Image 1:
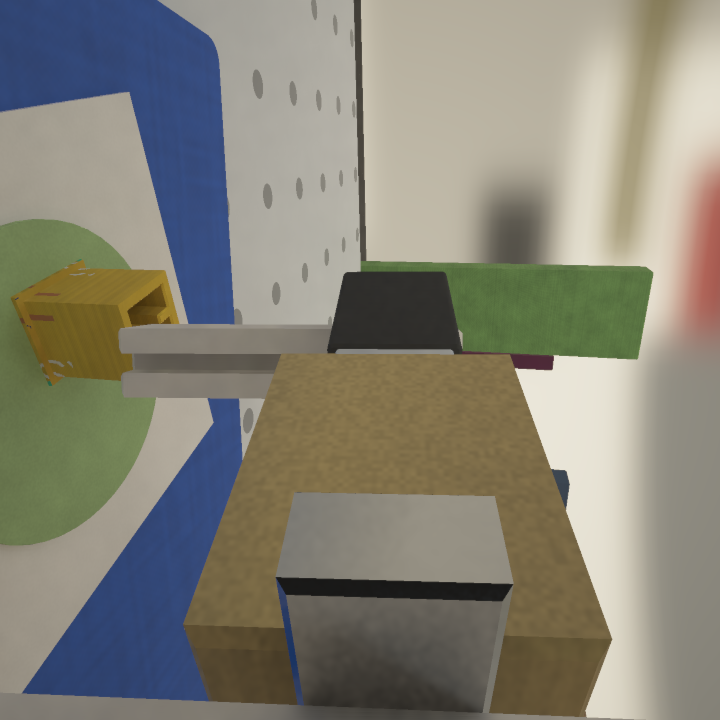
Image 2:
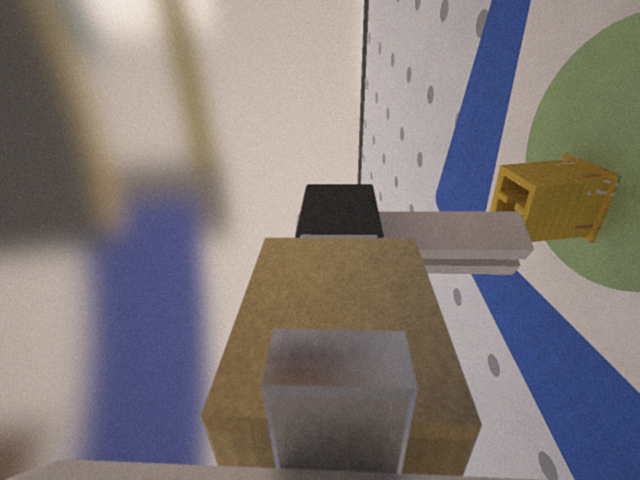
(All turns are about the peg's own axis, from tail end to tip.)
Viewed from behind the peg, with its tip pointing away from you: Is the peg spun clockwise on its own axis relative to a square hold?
Yes
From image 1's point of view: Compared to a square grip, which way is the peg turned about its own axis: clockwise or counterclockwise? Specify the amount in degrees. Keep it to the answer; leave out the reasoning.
Clockwise, 24°
